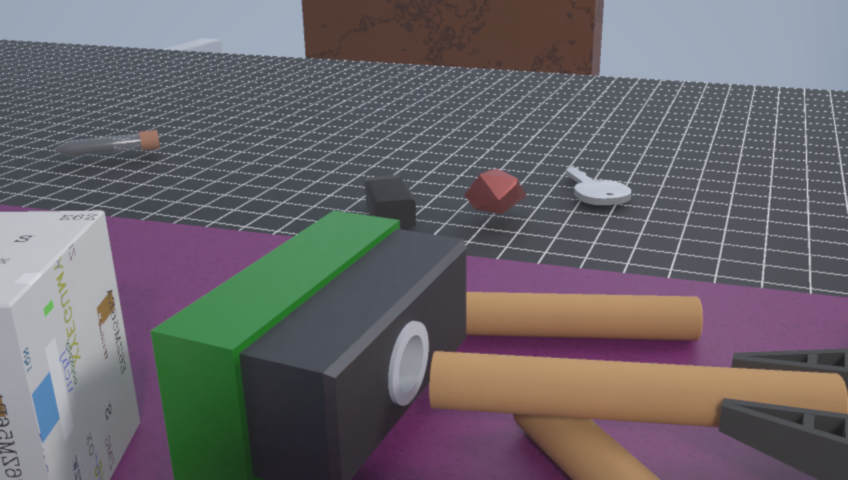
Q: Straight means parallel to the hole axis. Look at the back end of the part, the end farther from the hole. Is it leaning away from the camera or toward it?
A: Away
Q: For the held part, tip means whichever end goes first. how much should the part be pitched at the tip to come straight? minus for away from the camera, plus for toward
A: -12°
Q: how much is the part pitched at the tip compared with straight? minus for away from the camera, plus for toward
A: +12°
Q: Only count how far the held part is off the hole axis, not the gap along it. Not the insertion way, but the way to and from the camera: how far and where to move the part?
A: 1.9 mm closer to the camera
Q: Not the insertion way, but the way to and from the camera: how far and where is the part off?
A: 1.9 mm too far from the camera
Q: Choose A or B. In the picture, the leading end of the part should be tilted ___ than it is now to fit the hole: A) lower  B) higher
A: B
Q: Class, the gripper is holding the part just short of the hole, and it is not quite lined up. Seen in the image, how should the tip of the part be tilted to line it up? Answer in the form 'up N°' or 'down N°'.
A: up 9°
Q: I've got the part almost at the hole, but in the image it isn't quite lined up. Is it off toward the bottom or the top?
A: bottom
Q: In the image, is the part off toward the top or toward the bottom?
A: Bottom
